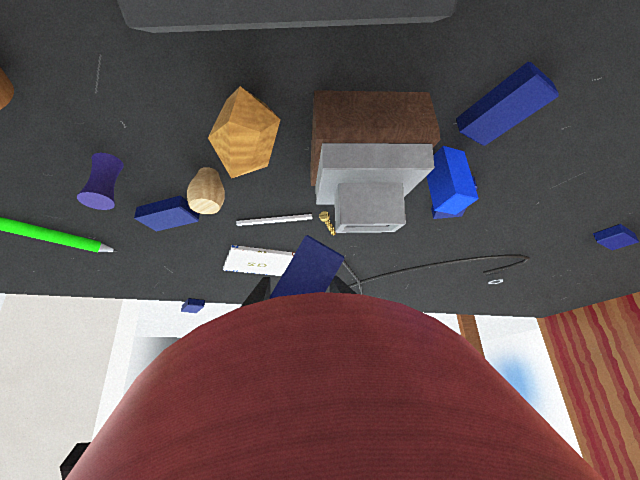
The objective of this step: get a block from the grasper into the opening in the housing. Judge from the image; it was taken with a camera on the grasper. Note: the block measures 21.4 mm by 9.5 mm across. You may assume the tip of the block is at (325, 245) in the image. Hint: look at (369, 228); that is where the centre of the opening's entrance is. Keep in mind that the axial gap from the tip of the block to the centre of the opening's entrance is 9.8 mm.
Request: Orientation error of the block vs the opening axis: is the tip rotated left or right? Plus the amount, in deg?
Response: 32 degrees right
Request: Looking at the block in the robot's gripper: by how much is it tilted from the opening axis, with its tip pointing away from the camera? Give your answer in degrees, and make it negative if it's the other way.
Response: -5
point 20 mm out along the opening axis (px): (371, 267)
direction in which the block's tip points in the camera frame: [0.50, -0.86, 0.03]
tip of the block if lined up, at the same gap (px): (370, 247)
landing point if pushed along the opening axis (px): (324, 225)
